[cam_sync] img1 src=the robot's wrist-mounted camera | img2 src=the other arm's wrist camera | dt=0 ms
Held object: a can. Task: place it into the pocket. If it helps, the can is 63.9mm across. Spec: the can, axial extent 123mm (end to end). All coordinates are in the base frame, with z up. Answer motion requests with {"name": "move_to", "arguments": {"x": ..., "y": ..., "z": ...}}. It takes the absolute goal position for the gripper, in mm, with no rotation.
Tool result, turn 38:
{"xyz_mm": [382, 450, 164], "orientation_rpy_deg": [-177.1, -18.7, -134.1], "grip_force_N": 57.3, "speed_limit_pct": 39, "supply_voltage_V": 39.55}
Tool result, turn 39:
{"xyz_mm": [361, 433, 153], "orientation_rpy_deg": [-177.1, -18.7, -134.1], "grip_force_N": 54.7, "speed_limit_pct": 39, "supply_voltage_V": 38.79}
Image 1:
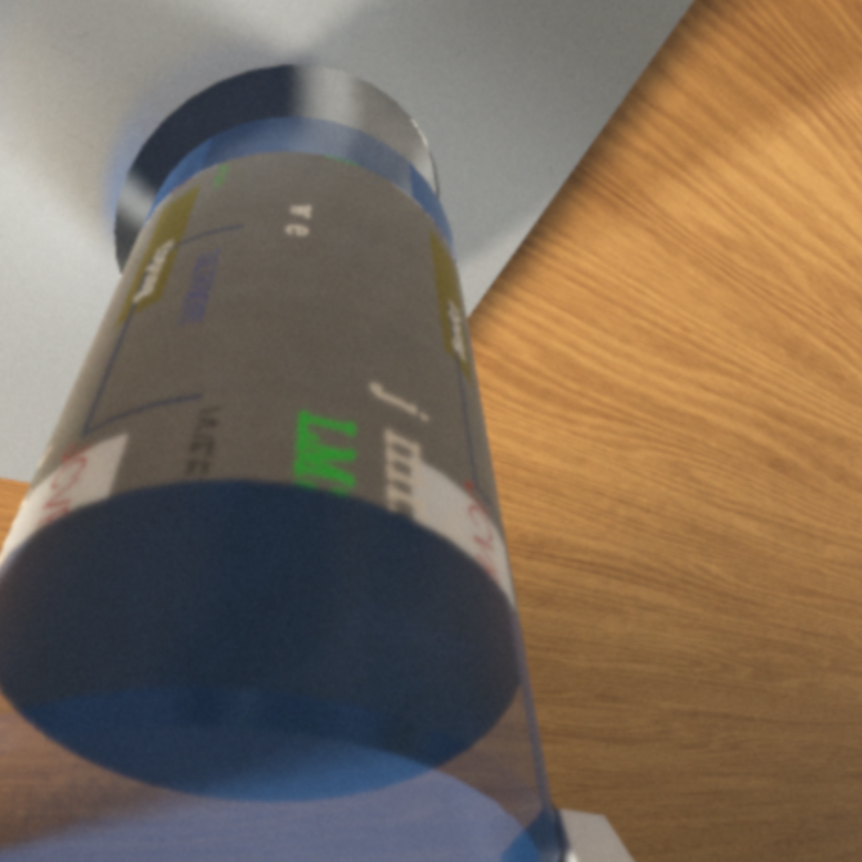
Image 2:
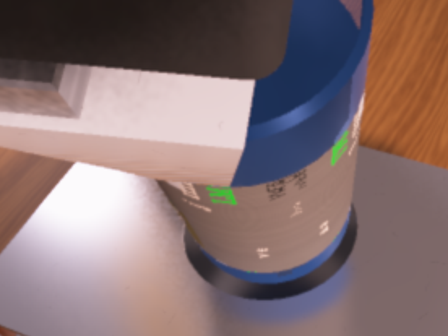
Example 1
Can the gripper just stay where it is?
{"name": "move_to", "arguments": {"x": 361, "y": 433, "z": 153}}
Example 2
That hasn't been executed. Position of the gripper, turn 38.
[382, 450, 164]
